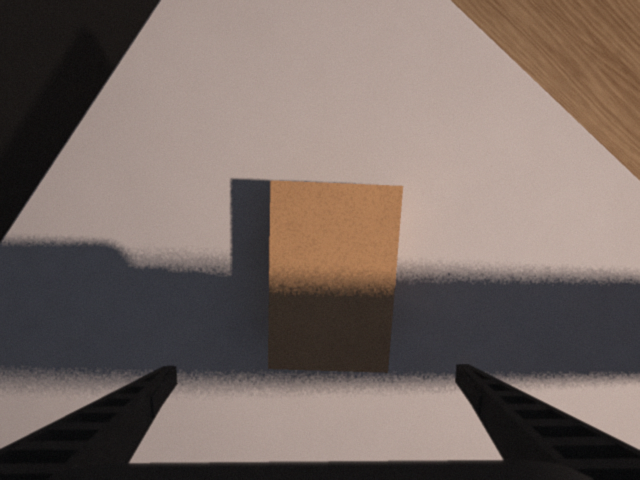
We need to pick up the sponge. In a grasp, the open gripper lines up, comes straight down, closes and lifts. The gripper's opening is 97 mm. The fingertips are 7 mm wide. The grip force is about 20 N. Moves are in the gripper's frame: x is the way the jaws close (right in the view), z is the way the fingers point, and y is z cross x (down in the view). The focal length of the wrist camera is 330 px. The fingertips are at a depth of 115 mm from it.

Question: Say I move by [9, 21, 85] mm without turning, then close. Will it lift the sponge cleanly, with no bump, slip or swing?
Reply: Yes

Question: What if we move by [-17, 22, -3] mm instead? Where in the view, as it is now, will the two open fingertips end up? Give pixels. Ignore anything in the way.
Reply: [129, 436] and [405, 434]

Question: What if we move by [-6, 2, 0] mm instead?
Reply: [160, 378] and [438, 377]
